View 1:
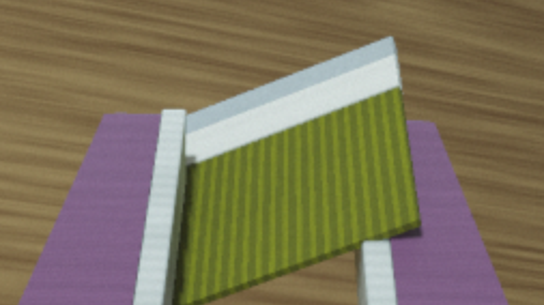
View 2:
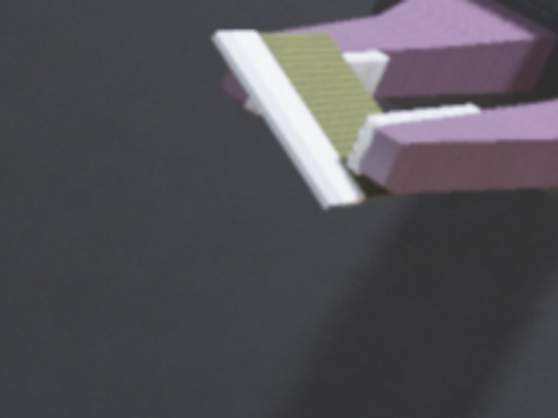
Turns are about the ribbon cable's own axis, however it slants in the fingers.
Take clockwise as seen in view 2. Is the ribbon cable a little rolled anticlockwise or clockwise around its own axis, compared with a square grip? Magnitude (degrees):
Clockwise, 25.2°

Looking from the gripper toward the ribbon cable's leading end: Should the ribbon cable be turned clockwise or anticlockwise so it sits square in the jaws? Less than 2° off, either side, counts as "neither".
Clockwise

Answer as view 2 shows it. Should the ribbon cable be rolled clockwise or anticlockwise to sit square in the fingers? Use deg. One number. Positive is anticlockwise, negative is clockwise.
25.2

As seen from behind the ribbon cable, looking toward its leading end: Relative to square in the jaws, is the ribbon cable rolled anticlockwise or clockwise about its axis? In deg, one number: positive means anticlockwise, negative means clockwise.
25.2
